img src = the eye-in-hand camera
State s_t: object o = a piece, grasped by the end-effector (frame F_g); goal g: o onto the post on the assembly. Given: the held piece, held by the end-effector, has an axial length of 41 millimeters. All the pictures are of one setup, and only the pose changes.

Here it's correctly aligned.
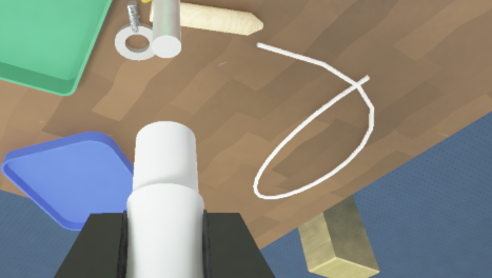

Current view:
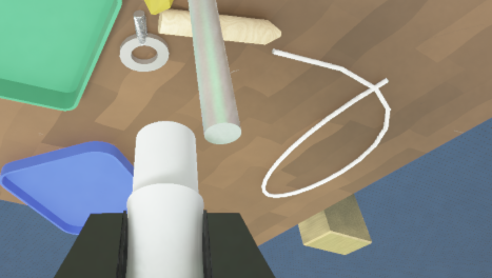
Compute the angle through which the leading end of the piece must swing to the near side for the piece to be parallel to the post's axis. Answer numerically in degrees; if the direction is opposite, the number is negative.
4

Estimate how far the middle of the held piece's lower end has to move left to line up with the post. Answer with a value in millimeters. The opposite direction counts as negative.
-13.5

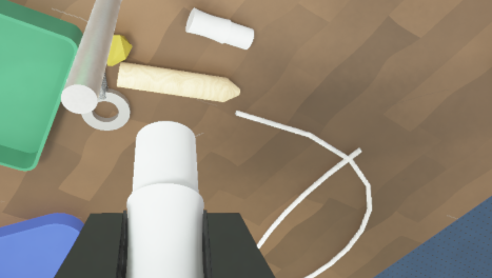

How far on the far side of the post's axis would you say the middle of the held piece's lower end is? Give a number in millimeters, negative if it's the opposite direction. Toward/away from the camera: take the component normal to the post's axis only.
2.4

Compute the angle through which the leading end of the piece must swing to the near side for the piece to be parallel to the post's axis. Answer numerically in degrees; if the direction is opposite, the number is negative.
-10

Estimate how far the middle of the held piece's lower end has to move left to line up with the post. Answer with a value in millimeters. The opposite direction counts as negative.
21.9

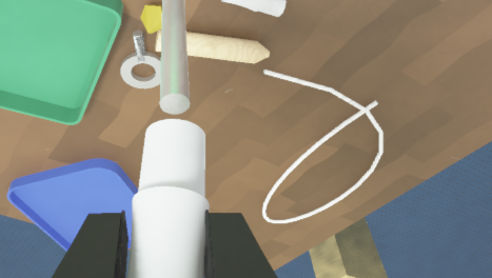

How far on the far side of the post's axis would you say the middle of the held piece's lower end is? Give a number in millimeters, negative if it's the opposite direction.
-13.5

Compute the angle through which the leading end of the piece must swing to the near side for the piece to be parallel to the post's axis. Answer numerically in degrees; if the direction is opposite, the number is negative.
-7

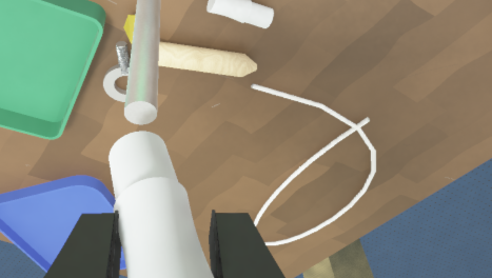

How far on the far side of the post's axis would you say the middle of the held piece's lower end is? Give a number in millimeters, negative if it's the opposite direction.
-0.2

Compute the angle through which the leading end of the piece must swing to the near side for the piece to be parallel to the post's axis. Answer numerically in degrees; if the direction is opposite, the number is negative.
11

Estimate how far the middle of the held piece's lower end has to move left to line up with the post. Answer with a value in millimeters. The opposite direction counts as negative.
0.1

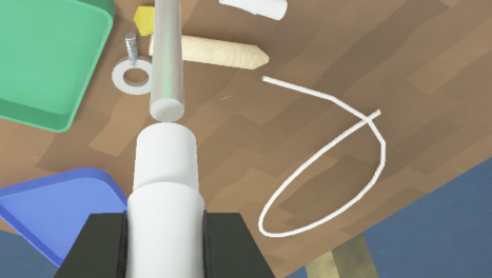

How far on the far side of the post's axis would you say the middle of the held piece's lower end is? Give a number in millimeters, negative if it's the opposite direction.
0.0

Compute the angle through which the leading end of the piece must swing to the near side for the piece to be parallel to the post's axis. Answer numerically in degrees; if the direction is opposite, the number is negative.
0

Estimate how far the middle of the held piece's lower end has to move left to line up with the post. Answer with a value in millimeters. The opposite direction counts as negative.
-0.1

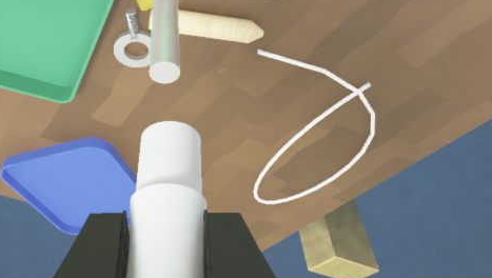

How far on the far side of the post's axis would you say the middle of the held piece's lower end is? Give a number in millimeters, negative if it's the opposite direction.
-3.5

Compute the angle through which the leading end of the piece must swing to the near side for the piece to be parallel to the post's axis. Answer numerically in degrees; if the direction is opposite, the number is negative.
0

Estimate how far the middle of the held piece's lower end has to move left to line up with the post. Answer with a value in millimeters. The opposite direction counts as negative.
1.7

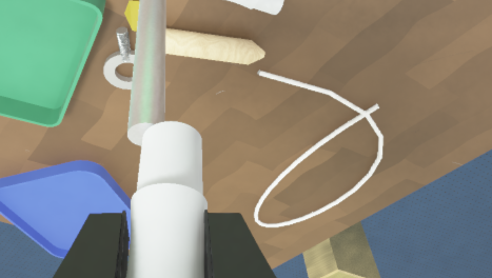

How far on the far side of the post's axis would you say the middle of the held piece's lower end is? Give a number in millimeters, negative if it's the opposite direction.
1.0

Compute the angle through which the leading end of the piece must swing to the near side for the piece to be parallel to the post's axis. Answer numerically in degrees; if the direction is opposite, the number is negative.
0

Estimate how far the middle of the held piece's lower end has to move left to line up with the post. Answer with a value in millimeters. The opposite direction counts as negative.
6.2
